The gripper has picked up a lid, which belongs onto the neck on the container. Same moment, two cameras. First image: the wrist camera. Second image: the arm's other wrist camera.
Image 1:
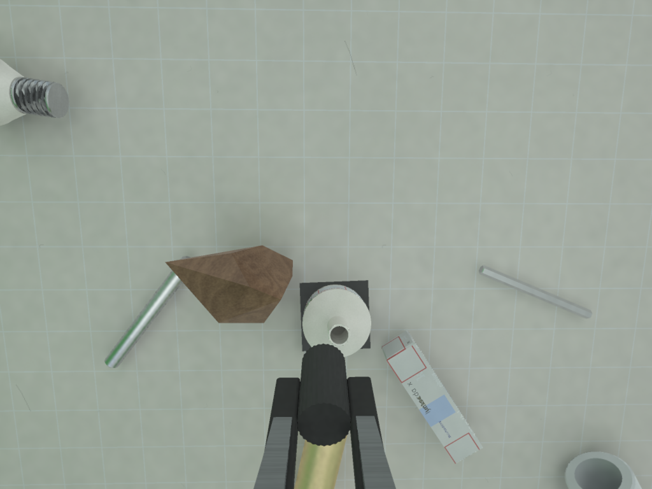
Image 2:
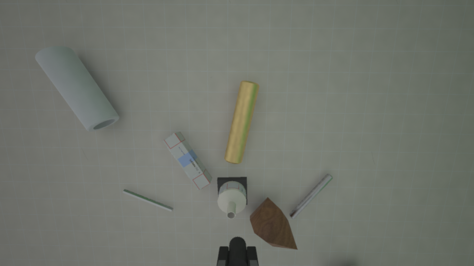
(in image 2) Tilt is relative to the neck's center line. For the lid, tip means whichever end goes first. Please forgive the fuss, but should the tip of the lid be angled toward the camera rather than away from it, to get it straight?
Yes
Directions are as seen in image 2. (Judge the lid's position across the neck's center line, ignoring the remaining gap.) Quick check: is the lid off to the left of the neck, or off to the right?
It's off to the right.
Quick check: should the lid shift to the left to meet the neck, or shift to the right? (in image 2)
It should shift to the left.
